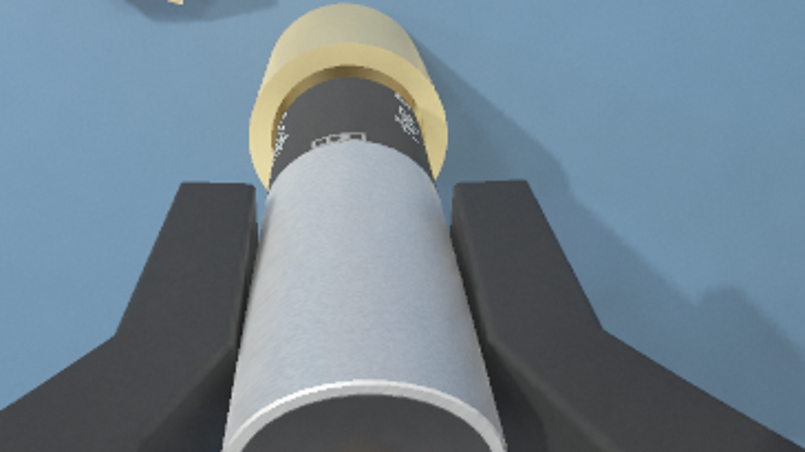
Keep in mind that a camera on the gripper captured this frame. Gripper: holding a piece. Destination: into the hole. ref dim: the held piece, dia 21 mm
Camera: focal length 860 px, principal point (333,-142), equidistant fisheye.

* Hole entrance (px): (348,139)
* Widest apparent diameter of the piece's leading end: 145 px
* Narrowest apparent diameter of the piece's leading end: 131 px
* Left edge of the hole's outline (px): (271,142)
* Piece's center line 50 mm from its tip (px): (358,341)
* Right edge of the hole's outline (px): (425,133)
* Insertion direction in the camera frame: [0.00, 0.01, 1.00]
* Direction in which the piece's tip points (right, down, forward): [0.00, -0.05, 1.00]
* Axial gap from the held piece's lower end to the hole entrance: 7.8 mm
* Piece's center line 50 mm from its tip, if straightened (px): (359,313)
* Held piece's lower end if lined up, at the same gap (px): (349,155)
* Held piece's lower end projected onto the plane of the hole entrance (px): (348,128)
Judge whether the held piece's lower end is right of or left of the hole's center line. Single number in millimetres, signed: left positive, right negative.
-0.1
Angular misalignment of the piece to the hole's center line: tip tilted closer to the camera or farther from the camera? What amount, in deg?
Closer, 4 degrees
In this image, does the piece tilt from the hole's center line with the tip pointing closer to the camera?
Yes
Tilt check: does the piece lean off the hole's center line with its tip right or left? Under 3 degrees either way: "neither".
neither
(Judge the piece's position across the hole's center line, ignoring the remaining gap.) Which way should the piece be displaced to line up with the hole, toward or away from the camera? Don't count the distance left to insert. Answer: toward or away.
away
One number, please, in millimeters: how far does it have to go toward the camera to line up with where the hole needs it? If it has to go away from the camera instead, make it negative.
-1.7 mm
